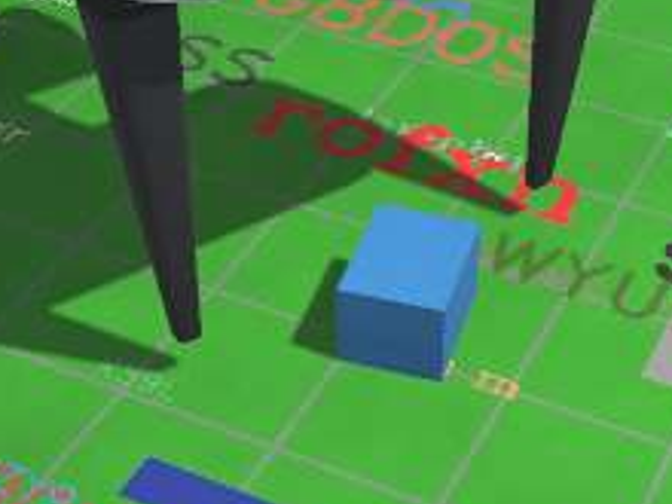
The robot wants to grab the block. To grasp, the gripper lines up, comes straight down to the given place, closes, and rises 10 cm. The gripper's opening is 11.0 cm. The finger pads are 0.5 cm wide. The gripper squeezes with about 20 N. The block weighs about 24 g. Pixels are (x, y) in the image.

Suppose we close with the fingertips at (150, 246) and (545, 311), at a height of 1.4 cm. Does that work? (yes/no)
yes
